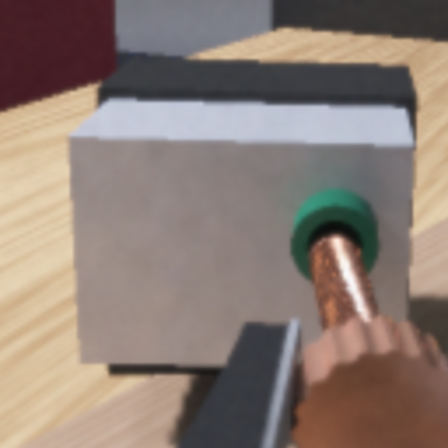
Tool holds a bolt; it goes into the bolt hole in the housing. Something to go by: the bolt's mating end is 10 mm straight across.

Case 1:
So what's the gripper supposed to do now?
Tilt the bolt's tail end 8 deg left and 3 deg to the near side, pivoting on its tip. Shift the bolt 1 mm to the near side. Then guide it straight in.

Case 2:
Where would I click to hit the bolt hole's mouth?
[335, 247]

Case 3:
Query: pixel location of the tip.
[334, 259]

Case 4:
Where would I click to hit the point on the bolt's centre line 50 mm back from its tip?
[376, 411]

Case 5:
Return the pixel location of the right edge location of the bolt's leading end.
[359, 258]

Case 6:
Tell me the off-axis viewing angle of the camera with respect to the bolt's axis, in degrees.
26 deg

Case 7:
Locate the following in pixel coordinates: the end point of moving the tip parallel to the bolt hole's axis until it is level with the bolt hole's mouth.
[334, 250]
